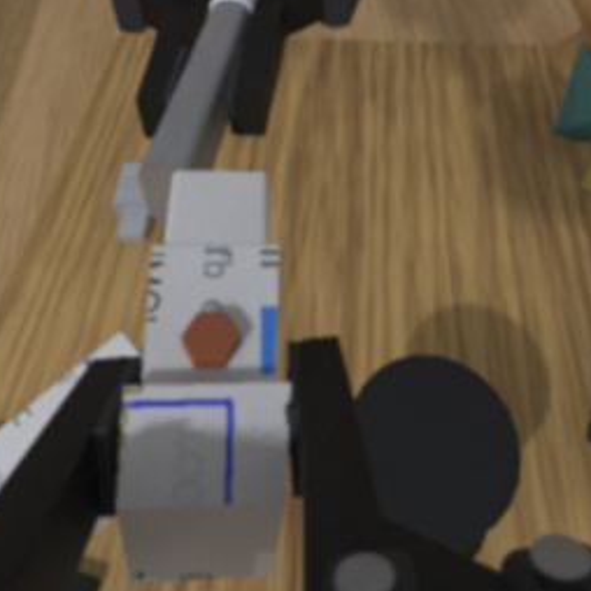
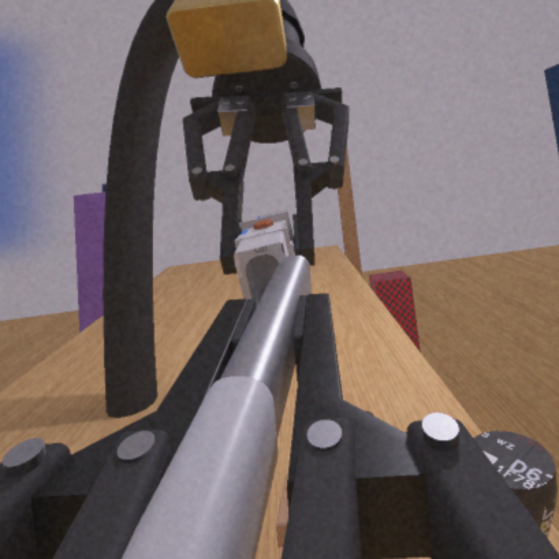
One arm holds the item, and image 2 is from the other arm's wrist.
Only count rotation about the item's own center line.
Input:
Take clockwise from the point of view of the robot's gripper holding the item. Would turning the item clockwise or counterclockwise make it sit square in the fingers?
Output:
Counterclockwise

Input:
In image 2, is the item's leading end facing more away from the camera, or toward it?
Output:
Toward
